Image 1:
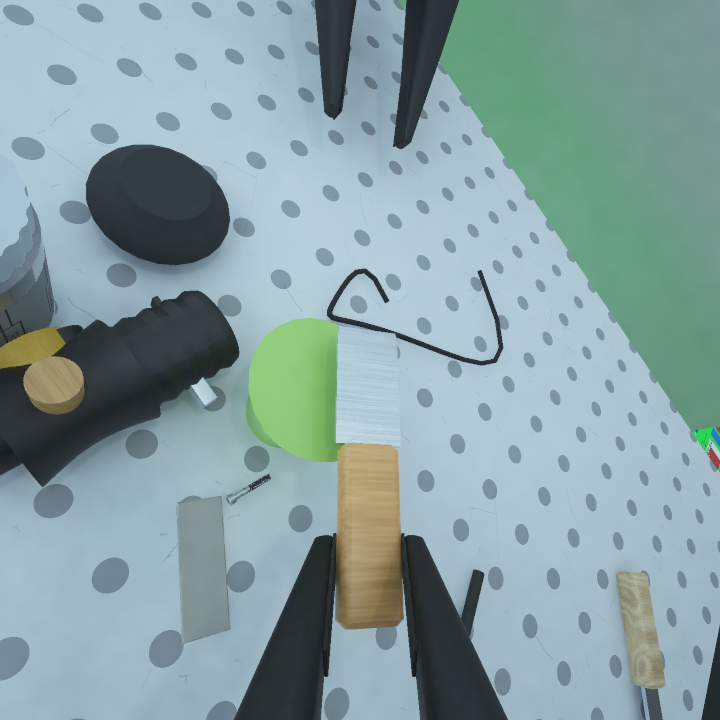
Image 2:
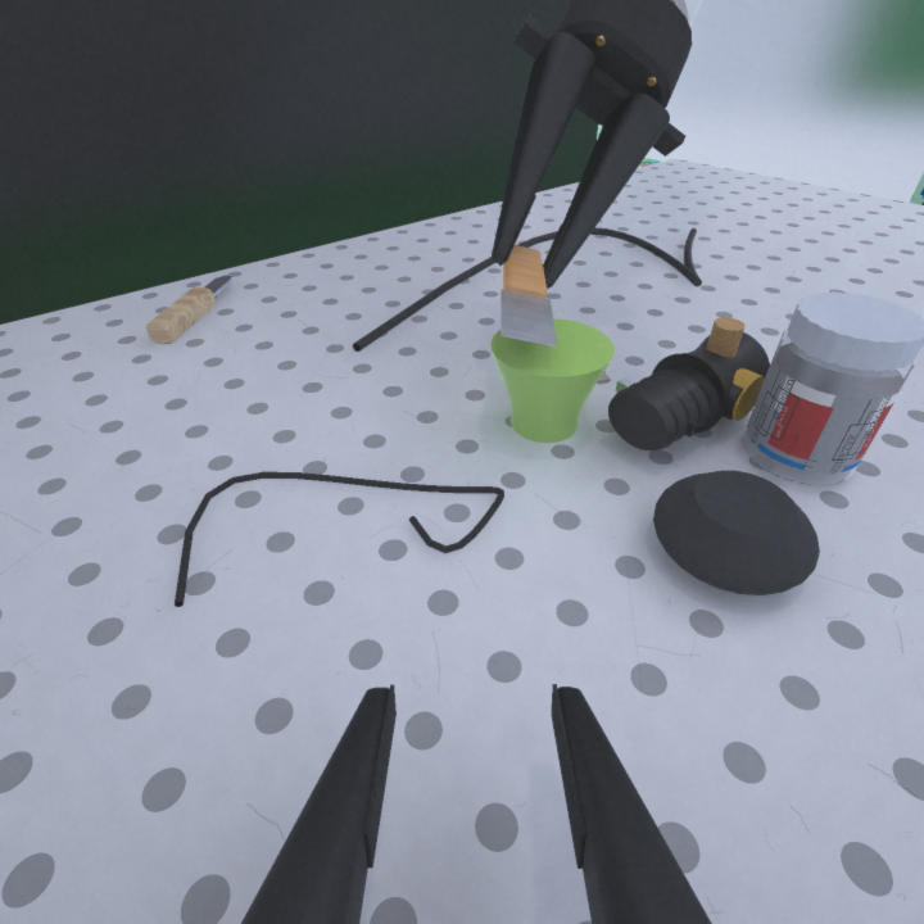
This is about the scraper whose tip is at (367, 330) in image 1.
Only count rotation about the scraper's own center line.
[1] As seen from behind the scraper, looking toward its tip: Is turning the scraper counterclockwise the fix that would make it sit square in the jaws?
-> Yes
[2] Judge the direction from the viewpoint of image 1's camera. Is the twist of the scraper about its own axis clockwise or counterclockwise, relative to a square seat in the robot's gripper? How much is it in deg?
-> 19 degrees clockwise
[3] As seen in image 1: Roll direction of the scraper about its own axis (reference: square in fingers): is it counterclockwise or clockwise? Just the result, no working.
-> Clockwise
